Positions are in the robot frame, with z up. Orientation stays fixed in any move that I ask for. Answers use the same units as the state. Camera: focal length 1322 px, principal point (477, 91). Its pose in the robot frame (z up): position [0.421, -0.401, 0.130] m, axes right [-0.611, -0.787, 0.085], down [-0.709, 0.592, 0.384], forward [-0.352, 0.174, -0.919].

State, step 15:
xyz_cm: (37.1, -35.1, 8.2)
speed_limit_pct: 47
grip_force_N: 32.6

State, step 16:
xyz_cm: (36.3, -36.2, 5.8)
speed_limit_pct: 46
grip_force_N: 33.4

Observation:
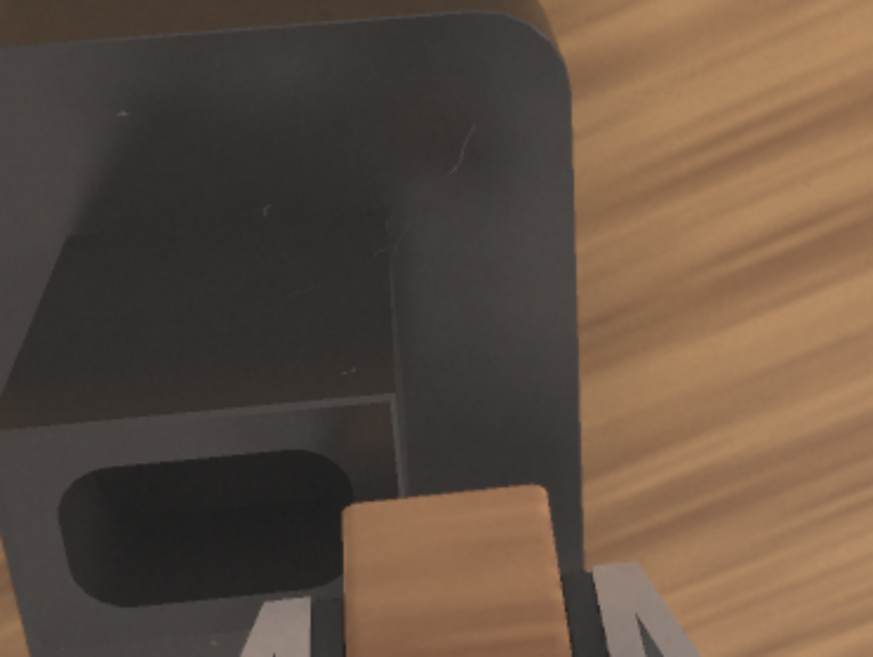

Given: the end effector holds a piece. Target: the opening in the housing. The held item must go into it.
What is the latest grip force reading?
33.4 N
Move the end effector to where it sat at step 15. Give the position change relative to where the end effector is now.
(0.8, 1.1, 2.4)
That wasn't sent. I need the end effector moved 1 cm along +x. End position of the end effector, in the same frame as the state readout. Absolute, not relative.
(37.3, -36.2, 5.8)
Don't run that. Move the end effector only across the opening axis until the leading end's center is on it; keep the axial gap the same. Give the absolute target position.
(37.2, -34.7, 5.8)
